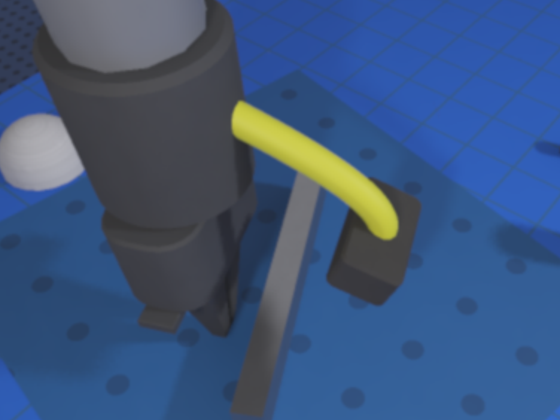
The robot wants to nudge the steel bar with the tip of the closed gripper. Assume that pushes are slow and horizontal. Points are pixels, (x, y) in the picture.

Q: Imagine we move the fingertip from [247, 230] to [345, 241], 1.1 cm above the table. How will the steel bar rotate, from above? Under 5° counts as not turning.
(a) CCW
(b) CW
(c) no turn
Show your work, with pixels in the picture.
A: In the picture, it goes mostly right.
The center of mass is at [285, 285]. Projected to the push's height, it's at [286, 289].
The push's line passes above the center of mass.
Pushing right, above the center of mass, turns it clockwise.
Answer: b
